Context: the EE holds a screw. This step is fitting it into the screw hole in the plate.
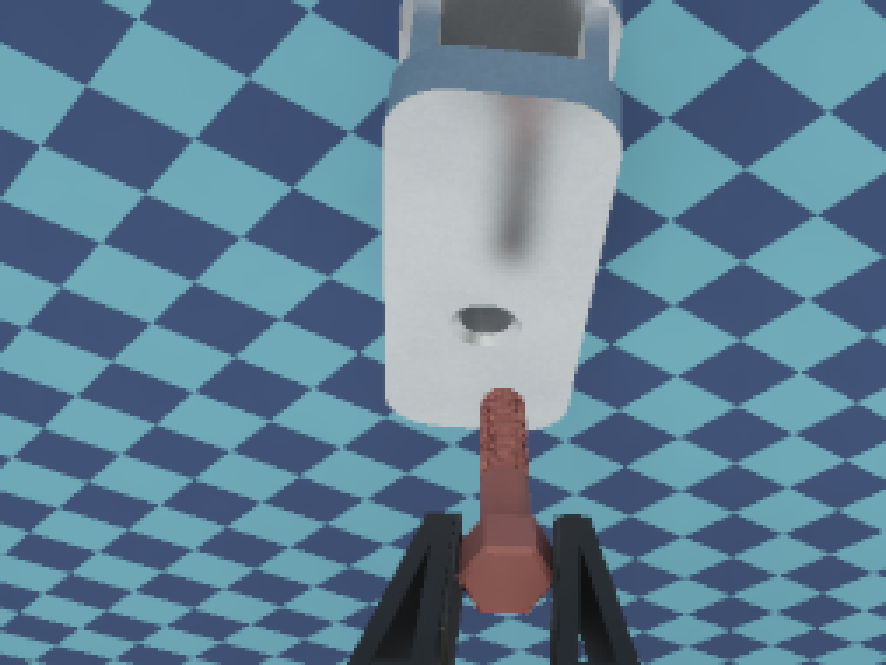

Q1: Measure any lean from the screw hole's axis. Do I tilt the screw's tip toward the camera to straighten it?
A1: Yes.
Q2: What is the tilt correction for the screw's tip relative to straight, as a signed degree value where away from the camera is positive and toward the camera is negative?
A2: -25°
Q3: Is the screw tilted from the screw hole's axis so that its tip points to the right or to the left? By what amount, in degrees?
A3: 2 degrees left
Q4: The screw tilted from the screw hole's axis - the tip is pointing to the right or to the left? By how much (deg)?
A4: 2 degrees left
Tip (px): [502, 405]
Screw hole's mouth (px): [485, 326]
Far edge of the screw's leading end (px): [501, 424]
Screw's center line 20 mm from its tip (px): [505, 502]
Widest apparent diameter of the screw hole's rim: 54 px
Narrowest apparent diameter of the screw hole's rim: 30 px
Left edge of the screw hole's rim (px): [458, 325]
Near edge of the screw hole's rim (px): [486, 311]
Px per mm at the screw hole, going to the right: 7.4
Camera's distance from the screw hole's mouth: 17.3 cm
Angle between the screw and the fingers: 4 degrees
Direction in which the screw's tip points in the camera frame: [-0.09, -0.49, 0.87]
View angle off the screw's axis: 34 degrees
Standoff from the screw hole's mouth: 11.9 mm
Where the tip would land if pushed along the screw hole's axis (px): [507, 330]
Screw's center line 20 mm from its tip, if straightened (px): [494, 548]
